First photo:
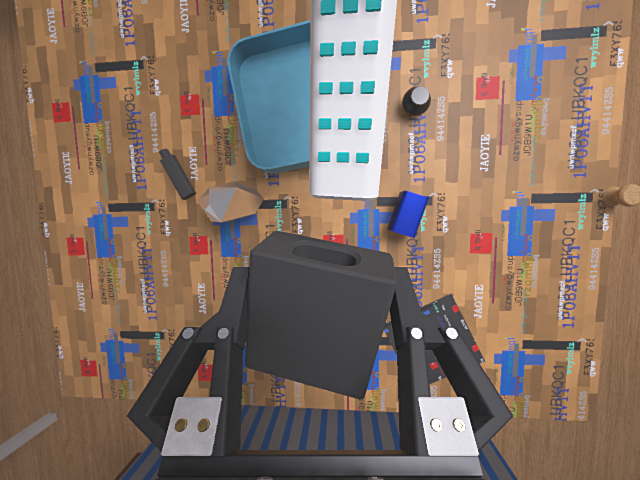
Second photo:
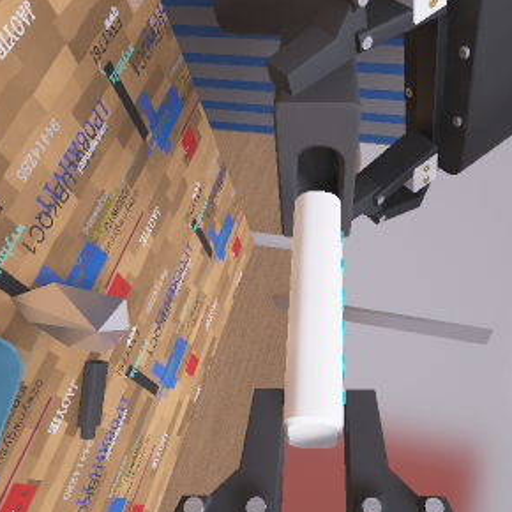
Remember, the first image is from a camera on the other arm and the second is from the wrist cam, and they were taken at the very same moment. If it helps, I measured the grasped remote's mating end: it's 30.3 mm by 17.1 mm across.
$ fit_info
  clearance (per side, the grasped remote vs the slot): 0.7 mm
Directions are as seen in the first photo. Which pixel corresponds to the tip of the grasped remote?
(343, 197)
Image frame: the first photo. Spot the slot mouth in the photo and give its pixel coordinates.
(324, 251)
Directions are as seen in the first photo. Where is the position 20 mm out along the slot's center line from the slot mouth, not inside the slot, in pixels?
(330, 212)
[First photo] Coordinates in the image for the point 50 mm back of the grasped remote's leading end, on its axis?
(350, 66)
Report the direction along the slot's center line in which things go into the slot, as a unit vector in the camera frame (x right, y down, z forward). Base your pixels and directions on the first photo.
[-0.14, 0.93, 0.35]
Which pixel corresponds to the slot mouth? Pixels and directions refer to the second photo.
(318, 183)
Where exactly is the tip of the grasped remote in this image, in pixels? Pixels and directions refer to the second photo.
(317, 218)
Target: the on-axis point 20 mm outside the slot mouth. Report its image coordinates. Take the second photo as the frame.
(318, 213)
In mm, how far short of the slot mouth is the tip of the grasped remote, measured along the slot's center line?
27.9 mm
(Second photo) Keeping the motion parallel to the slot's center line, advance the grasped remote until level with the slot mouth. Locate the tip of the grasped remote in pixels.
(317, 174)
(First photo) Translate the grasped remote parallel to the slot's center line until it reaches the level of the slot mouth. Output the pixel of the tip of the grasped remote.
(333, 253)
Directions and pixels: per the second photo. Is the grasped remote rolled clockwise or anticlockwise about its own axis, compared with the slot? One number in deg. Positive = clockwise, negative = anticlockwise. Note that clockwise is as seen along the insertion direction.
0.0
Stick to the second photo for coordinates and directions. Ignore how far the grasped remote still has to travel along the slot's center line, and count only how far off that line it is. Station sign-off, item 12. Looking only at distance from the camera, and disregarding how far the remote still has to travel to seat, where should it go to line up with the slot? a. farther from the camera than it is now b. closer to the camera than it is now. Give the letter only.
a
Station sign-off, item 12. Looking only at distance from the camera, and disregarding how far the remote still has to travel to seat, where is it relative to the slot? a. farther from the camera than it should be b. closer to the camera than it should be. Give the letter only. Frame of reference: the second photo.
b
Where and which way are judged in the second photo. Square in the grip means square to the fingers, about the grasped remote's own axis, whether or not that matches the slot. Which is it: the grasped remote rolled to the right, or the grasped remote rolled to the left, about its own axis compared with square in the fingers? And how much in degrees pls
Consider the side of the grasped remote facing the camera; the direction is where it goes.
0.0 deg
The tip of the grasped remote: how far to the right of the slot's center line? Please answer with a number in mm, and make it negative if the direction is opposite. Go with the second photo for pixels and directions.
-0.2
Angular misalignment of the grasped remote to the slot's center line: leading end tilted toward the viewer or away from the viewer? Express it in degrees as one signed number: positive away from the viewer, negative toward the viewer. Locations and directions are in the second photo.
-6.9
